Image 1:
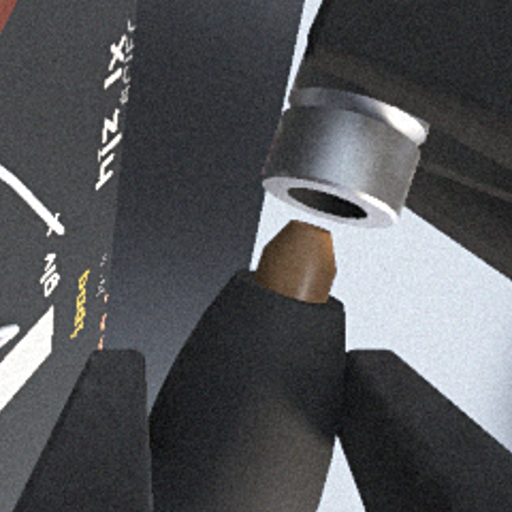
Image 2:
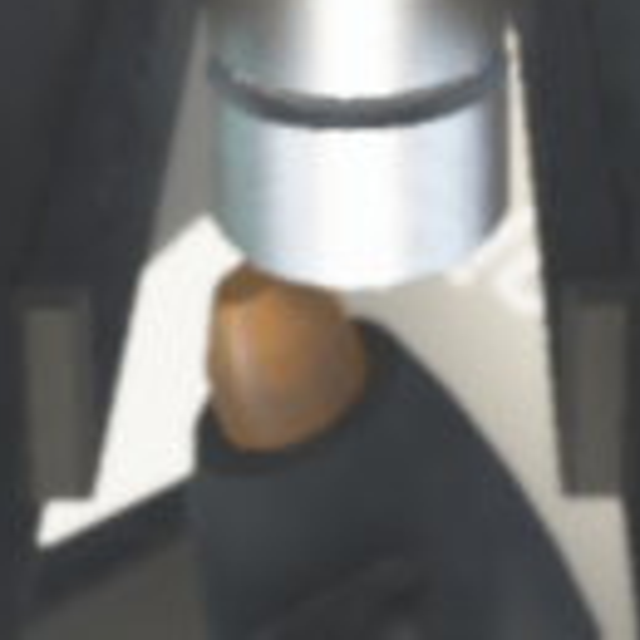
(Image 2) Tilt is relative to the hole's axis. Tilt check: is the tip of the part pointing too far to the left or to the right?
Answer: left

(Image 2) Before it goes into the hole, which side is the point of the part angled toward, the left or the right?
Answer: It's angled toward the left.

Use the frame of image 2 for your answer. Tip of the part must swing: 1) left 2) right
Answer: 2

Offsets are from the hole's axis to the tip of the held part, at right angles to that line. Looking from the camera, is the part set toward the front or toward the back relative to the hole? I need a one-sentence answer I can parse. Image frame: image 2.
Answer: It is set toward the back.

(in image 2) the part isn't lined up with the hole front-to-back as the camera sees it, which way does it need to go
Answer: forward, toward the camera

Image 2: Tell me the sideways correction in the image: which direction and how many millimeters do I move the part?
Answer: Right, 6 mm

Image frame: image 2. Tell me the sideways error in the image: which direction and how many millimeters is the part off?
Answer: Left, 6 mm

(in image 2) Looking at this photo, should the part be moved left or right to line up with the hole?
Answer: It should be moved right.
